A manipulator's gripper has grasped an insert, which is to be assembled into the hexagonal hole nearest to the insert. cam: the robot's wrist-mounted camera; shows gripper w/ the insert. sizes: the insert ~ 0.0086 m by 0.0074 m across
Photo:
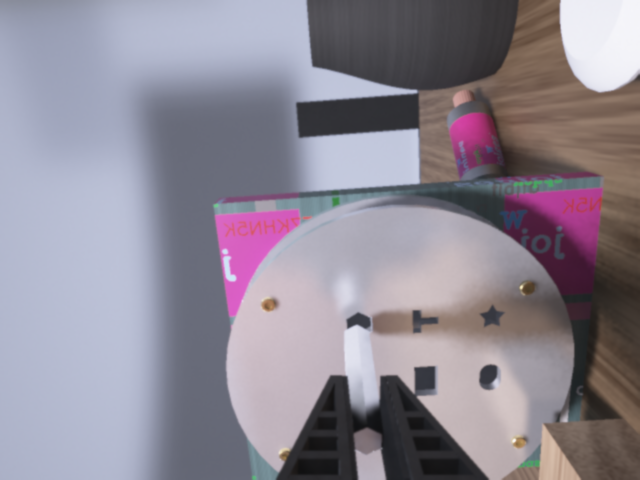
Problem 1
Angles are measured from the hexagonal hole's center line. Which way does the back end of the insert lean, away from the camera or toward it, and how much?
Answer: Away from the camera, 2 degrees.
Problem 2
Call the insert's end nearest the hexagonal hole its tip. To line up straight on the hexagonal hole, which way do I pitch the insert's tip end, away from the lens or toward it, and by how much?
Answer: Away from the lens, 2°
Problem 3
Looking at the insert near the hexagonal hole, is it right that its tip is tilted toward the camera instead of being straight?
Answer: Yes
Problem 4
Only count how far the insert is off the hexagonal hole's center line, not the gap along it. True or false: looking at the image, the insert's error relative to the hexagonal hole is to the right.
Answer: False
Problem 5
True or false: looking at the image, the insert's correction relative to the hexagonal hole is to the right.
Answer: True
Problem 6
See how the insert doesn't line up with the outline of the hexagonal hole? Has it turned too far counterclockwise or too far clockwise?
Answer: clockwise
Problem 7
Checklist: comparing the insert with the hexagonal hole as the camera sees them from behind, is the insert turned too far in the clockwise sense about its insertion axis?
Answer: Yes
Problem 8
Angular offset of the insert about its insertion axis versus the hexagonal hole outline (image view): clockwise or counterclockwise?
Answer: clockwise
